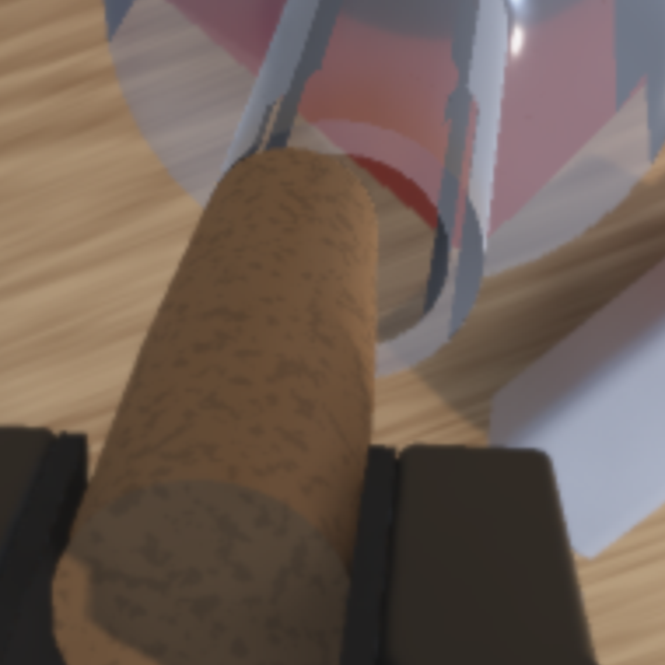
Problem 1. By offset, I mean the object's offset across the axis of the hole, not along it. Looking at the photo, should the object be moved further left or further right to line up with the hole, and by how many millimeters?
Further right, 4.1 mm
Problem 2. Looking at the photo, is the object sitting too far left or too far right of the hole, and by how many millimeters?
Too far left, 4.1 mm
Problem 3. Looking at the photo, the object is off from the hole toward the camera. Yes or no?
Yes
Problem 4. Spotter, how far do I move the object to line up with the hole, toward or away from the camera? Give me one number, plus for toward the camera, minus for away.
-2.5 mm
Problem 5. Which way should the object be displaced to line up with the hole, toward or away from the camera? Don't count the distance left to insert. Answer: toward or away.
away
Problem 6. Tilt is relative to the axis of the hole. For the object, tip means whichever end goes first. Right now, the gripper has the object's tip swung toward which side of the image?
Left
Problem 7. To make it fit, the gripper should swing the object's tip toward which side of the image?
Right
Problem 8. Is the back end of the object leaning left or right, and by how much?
Right, 2°
